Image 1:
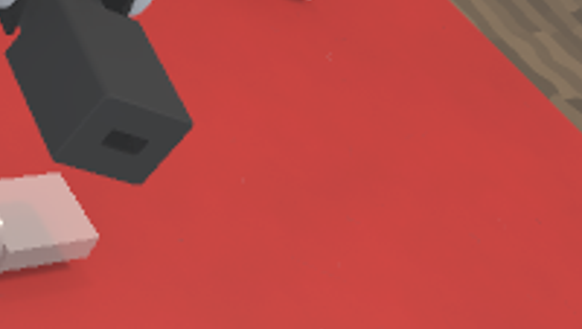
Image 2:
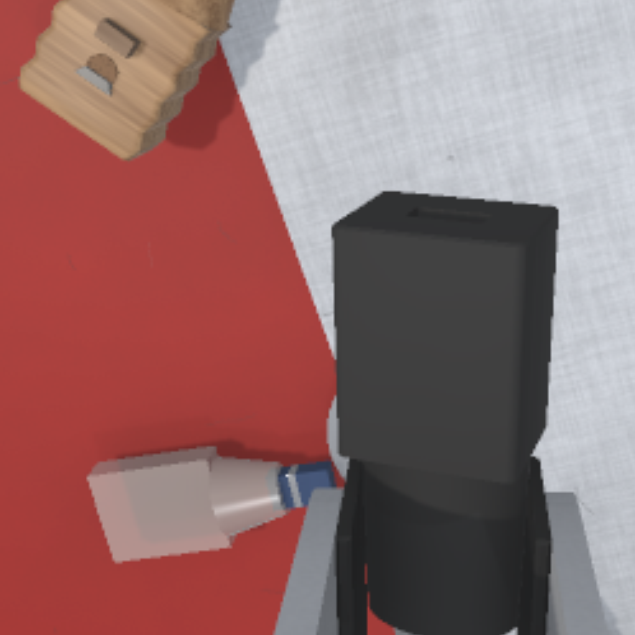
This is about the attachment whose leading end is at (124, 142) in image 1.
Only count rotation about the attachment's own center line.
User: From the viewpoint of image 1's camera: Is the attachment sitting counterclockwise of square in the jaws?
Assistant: No

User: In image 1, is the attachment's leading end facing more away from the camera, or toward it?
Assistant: Toward

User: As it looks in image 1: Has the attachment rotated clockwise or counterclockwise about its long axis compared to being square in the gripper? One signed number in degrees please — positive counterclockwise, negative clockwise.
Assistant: -17.1

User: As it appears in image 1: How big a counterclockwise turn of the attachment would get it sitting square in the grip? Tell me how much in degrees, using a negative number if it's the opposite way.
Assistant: 17.1

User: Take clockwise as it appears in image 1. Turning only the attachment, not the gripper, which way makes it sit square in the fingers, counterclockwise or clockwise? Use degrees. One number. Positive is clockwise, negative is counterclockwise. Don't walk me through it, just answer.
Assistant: -17.1
